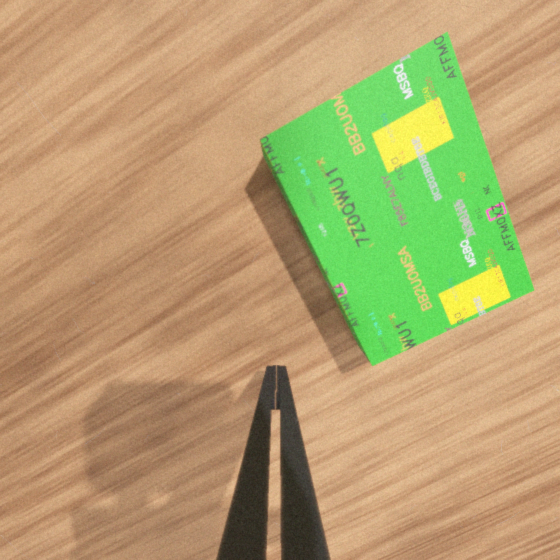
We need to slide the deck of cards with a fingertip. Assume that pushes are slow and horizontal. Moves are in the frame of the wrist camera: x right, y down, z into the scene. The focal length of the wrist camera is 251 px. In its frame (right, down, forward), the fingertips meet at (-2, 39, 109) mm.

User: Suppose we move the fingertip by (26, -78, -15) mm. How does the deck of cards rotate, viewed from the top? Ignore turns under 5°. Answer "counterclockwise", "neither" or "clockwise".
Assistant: clockwise

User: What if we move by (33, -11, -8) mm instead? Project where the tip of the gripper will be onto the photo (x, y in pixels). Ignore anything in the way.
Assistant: (359, 348)
